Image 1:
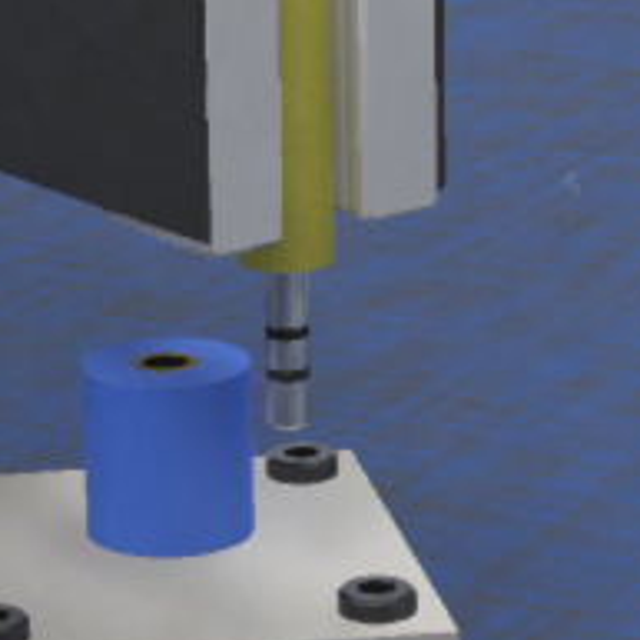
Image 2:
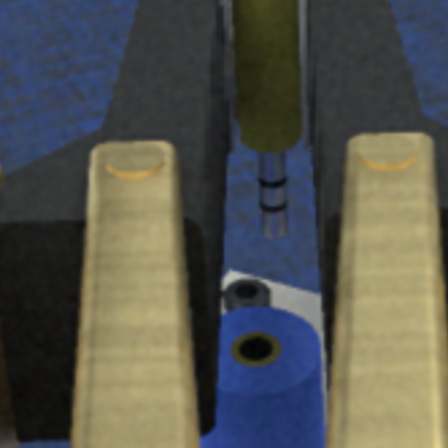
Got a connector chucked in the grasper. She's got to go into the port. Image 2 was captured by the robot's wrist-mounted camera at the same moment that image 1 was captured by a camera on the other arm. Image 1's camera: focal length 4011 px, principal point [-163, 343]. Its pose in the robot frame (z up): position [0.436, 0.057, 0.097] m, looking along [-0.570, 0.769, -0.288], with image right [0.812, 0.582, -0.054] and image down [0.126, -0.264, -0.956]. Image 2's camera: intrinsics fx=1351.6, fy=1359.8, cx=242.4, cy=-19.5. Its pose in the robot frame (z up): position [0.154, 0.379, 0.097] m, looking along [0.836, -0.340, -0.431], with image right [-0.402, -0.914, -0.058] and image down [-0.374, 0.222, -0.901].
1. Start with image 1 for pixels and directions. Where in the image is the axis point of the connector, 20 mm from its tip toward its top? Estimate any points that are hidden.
[283, 185]
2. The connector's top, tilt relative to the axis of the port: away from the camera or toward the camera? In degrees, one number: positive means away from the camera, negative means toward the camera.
-1.3
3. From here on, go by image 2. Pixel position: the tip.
[274, 233]
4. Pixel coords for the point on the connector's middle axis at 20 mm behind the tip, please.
[268, 92]
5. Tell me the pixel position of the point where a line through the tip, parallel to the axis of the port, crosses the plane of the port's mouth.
[274, 234]
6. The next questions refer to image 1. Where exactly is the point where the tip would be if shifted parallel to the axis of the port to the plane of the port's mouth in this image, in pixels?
[289, 427]
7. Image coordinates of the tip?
[288, 425]
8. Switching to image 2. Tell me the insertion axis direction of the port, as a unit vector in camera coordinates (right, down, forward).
[0.06, 0.90, 0.43]
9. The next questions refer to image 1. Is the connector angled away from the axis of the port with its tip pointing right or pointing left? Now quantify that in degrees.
0.0°
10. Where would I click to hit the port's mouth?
[165, 362]
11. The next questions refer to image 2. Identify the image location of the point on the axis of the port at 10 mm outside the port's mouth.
[250, 276]
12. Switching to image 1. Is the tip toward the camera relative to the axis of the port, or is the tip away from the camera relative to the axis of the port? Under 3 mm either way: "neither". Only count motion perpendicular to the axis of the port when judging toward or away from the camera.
toward
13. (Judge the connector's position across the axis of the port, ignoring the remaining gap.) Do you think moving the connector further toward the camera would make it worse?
Yes
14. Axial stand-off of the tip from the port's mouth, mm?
0 mm
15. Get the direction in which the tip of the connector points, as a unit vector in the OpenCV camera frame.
[0.06, 0.95, 0.31]
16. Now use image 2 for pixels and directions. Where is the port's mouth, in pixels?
[255, 349]
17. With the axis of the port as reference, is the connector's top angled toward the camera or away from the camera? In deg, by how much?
1.0° away
